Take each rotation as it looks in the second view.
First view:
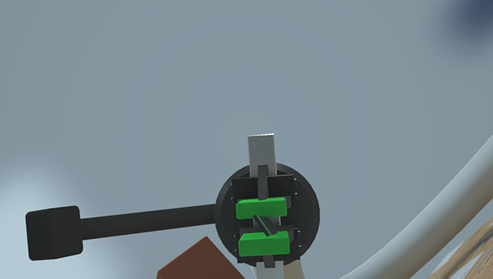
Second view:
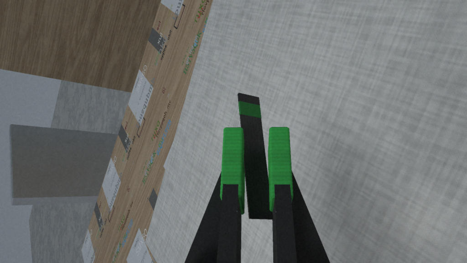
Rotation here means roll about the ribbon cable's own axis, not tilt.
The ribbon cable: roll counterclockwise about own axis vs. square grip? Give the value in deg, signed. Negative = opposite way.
-32
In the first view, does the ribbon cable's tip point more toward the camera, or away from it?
toward
